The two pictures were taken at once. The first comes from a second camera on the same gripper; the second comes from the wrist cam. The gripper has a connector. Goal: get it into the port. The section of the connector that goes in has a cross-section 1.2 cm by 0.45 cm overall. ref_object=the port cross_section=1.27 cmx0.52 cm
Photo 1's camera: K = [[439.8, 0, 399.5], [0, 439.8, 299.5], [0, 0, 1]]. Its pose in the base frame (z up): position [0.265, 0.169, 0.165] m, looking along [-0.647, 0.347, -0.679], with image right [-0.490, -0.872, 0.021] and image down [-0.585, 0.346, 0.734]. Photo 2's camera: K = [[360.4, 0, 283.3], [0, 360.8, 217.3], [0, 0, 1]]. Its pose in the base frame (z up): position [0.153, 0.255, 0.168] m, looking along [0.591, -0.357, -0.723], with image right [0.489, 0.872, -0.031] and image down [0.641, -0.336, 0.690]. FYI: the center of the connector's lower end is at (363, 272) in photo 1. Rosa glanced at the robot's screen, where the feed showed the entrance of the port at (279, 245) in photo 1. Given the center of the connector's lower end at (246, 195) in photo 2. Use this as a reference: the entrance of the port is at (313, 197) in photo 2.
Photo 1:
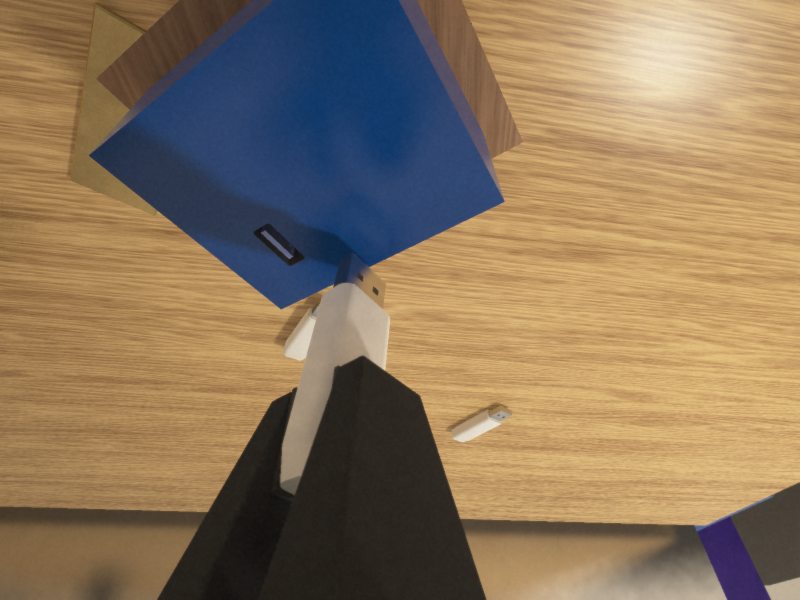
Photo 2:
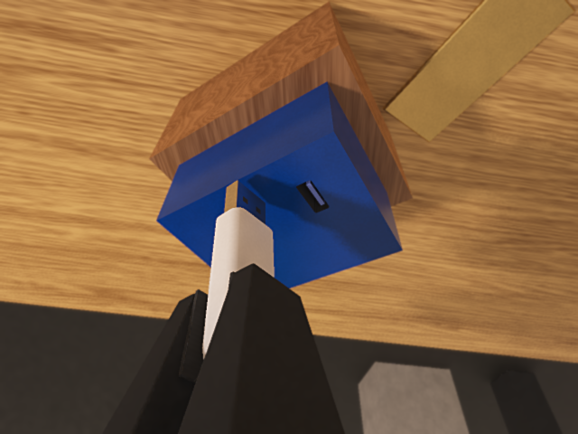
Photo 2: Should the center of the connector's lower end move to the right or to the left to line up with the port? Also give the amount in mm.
19.9 mm right

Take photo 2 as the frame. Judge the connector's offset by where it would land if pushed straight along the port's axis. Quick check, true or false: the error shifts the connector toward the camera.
True

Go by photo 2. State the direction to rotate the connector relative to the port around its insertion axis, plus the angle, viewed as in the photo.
clockwise, 7.0°

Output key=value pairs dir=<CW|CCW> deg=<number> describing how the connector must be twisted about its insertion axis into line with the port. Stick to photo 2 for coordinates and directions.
dir=CW deg=7.0

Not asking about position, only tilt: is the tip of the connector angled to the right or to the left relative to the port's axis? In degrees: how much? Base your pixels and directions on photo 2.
4.6° left

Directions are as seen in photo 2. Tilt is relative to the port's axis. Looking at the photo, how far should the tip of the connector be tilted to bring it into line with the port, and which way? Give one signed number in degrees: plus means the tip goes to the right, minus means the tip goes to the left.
4.6°

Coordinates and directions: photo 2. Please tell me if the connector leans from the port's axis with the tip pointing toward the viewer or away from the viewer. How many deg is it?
3.3° toward

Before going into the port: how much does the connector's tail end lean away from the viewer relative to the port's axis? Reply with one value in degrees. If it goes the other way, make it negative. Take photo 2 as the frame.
3.3
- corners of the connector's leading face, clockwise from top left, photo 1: (339, 260), (353, 251), (386, 283), (372, 291)
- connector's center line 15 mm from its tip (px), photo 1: (355, 317)
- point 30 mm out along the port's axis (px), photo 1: (253, 347)
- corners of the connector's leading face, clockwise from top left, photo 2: (226, 187), (237, 179), (265, 202), (254, 209)
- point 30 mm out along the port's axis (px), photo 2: (316, 276)
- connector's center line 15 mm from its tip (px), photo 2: (244, 234)
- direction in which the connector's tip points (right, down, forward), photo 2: [-0.05, -0.73, 0.68]
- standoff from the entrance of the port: 4.9 mm
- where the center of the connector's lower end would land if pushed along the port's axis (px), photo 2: (248, 184)
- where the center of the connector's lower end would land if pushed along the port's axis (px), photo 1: (364, 258)
